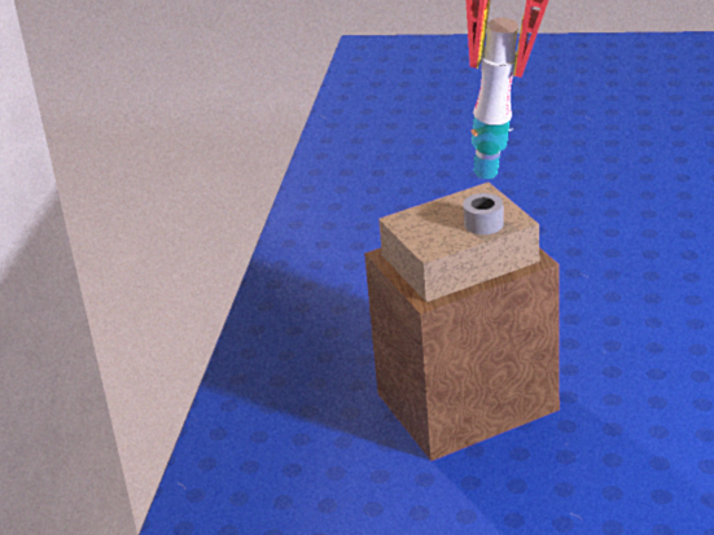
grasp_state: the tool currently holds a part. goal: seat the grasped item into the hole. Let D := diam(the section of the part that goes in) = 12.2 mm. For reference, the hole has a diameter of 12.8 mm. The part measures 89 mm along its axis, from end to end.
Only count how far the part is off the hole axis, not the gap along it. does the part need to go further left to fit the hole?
yes

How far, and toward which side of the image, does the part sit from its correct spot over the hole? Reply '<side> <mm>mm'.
right 1.9mm

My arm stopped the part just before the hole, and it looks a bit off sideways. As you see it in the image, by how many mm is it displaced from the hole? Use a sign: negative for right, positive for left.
-1.9 mm

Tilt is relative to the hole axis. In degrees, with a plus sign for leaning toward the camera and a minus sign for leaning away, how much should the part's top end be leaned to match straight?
-7.0°

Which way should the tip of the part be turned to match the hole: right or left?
Right
